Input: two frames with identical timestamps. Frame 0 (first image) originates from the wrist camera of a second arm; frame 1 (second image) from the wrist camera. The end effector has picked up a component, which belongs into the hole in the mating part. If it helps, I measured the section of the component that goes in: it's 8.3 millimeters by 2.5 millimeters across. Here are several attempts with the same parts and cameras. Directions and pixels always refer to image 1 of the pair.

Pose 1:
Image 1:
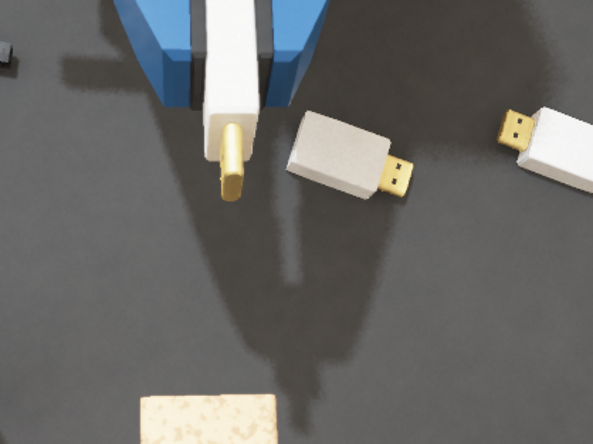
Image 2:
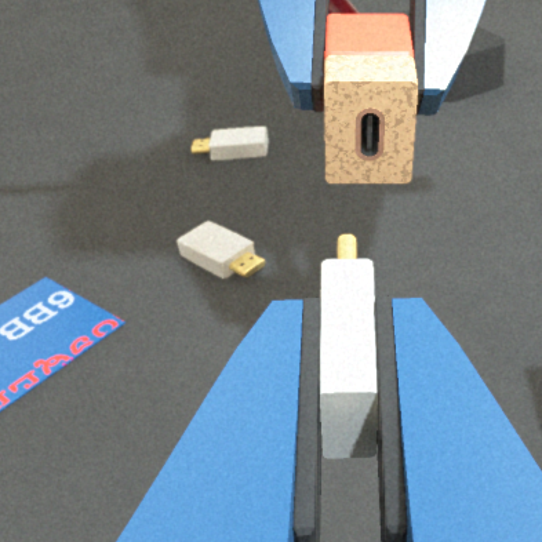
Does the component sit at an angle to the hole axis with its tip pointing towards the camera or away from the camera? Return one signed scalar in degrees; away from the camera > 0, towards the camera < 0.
0
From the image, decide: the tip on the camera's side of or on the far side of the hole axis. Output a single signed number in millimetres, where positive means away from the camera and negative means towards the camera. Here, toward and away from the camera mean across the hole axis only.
0
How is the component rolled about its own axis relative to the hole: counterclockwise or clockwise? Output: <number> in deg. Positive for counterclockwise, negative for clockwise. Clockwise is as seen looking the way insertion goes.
1
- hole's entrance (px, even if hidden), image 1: [206, 413]
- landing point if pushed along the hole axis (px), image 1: [240, 411]
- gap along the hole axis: 29 mm

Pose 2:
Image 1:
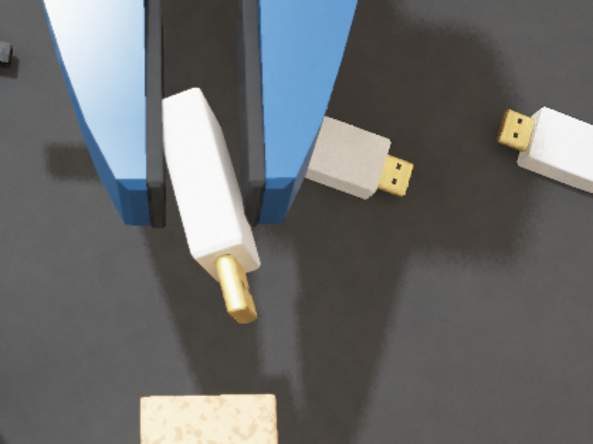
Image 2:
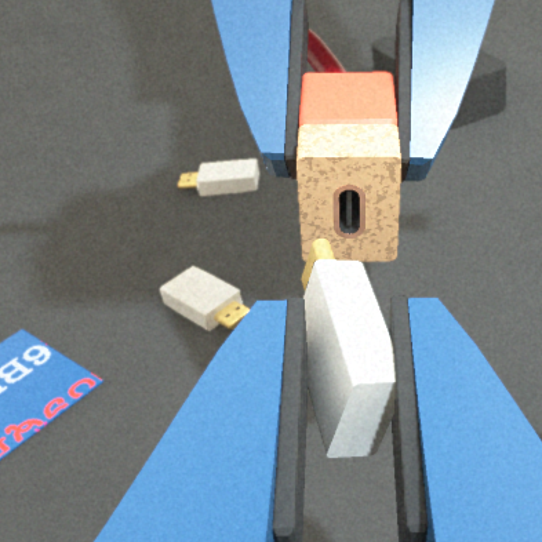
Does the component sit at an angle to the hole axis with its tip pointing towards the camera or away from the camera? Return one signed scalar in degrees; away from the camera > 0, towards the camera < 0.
3
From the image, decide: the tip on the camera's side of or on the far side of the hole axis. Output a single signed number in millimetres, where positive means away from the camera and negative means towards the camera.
-1
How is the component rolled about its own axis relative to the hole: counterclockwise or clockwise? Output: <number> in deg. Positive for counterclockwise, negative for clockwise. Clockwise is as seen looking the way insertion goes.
-16
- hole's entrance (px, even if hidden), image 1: [206, 413]
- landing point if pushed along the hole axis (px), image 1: [247, 410]
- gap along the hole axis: 12 mm

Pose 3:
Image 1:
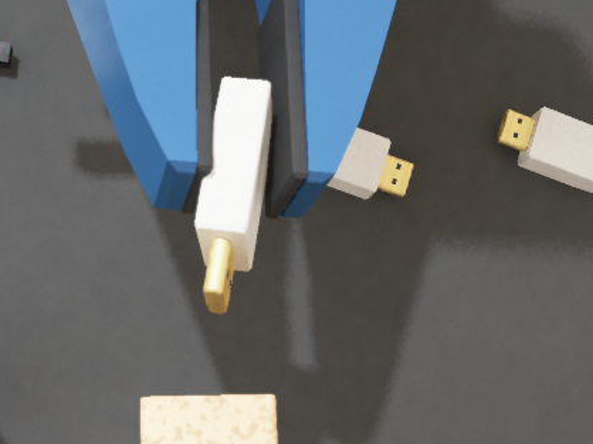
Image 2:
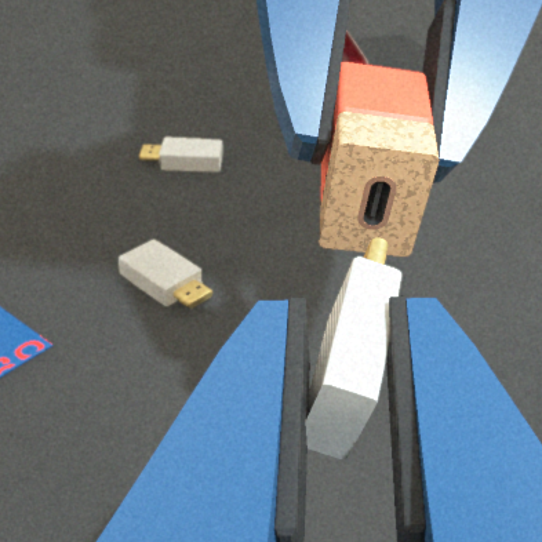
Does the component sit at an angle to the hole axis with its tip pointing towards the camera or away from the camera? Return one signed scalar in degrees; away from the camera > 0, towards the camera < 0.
-1
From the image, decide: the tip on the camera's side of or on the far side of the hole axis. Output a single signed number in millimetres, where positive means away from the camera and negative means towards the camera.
-1
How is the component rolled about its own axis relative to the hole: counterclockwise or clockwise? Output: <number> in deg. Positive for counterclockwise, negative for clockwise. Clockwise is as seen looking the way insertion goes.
-7
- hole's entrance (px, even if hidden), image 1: [206, 413]
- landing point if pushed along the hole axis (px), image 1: [218, 410]
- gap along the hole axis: 13 mm

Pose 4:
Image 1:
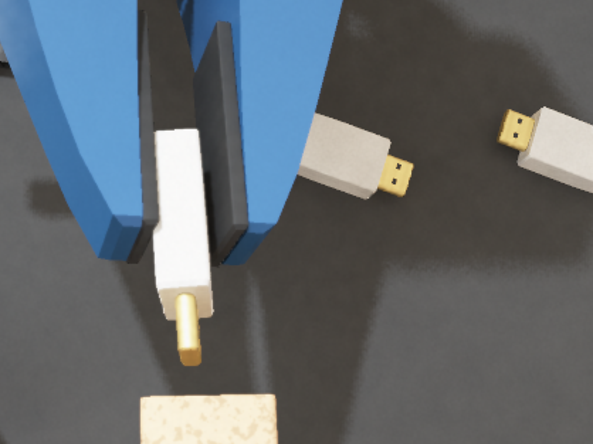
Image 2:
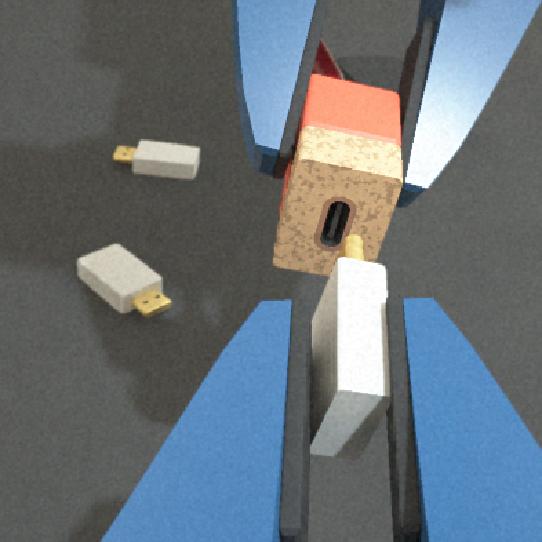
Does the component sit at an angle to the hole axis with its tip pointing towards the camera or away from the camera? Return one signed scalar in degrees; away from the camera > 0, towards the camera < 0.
-1
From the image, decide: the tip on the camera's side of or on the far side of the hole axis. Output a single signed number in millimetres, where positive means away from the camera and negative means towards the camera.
-1
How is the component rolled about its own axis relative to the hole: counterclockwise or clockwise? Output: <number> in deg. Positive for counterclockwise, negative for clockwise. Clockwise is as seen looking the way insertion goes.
-3
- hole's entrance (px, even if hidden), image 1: [206, 413]
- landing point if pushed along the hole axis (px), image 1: [191, 412]
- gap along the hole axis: 7 mm

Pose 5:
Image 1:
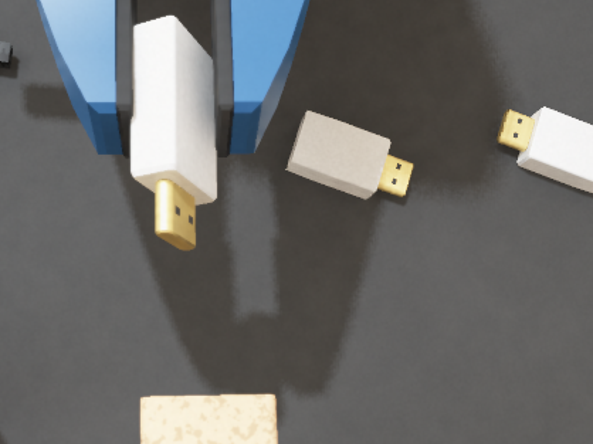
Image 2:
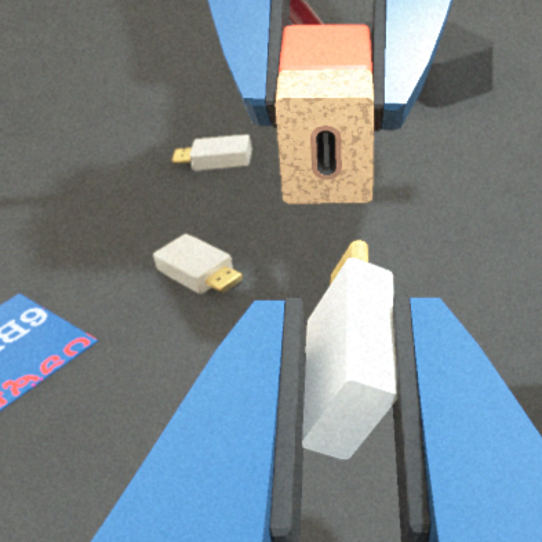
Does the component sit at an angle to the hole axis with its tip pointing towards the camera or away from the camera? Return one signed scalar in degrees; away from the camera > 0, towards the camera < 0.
4
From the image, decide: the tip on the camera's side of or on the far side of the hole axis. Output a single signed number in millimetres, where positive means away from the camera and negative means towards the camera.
2
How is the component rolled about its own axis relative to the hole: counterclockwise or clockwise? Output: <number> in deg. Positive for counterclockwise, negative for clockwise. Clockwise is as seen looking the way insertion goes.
-27
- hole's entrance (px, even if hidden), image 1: [206, 413]
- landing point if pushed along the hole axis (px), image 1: [178, 416]
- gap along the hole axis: 23 mm
